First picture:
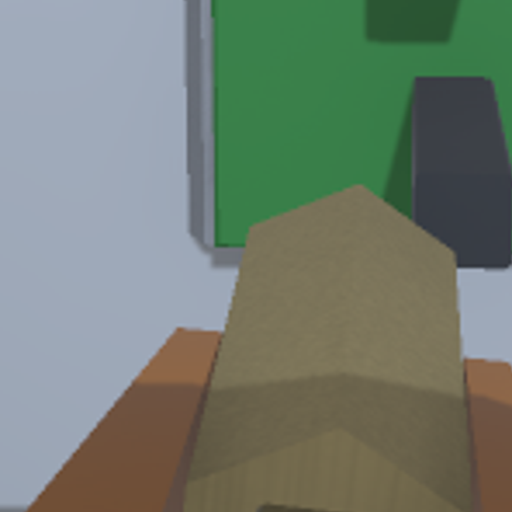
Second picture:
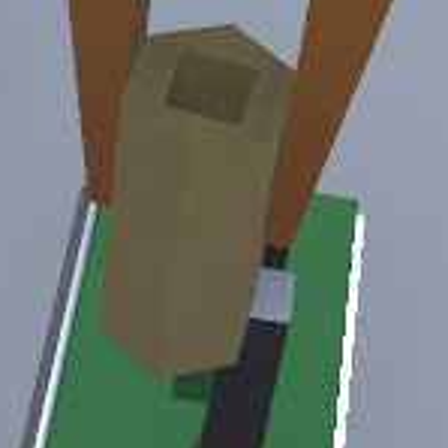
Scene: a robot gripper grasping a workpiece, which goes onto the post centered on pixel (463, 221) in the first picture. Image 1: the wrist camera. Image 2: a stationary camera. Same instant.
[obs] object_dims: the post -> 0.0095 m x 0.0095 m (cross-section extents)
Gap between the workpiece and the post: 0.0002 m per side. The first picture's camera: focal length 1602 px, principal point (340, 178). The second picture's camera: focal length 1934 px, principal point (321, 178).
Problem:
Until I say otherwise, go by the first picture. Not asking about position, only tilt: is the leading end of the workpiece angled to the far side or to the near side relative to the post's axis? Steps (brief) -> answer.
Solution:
Leading end at (345, 292)
30 mm back along its center line: (331, 448)
If it were straight, that would be at (331, 430)
The difference has a component of 18.6 px to the far side
At about 11.62 px/mm, that's 18.6 / 11.62 = 1.6 mm
Its rear end leans asin(1.6 / 30) = 3° that way, so its leading end points to the near side
=> Near side

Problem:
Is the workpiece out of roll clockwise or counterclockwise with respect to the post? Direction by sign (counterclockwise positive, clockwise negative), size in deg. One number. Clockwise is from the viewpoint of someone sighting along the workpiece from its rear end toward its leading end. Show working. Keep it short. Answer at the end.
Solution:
Across its leading end, its midline runs from (244, 279) to (446, 305)
Matched to the post, that would run from (243, 290) to (447, 294)
So it's rolled about 7° clockwise
=> -7

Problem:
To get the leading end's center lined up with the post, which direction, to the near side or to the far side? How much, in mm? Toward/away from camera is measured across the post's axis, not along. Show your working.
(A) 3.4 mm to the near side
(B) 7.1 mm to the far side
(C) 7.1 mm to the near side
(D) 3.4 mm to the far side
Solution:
The first picture: leading end at (345, 292), post at (463, 221)
The second picture: leading end at (177, 315), post at (260, 292)
Let g be the gap along the axis, d the offset away from the first picture's camera, and s the offset to the right in the first picture
s ≈ -11.3 mm
In the first picture it looks 5.6 mm out along the axis: 0.32 g + 0.94 d + 0.11 s = 5.6
In the second picture it looks -5.4 mm out along the axis: 0.65 g - 0.76 d + 0.04 s = -5.4
Solving: g = 0.6 mm, d = 7.1 mm
=> C

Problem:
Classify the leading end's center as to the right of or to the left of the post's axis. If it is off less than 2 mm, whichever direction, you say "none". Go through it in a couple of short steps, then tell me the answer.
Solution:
Leading end at (345, 292), post at (463, 221)
Gap along the axis ≈ 0.7 mm
Pushed straight on, it lands at (345, 289)
Its miss has a component of 117.1 px left
Scale that way ≈ 10.4 px/mm
Offset = 117.1 / 10.4 = 11.3 mm
=> Left

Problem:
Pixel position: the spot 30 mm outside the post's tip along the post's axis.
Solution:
(476, 344)

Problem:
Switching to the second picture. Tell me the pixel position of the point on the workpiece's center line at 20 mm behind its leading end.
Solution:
(190, 226)

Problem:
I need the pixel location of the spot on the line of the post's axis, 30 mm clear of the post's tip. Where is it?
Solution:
(288, 147)

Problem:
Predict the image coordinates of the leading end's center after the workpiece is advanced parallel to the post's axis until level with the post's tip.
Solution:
(176, 319)
